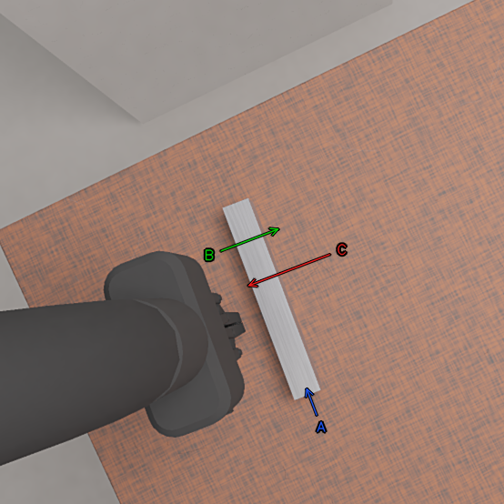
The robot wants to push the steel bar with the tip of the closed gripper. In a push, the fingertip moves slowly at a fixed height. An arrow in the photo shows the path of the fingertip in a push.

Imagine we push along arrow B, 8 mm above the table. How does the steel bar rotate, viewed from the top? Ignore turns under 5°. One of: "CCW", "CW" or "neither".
CW

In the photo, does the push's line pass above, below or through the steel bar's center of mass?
Above it

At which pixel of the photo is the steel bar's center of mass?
[273, 298]

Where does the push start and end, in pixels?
From [220, 251] to [277, 229]
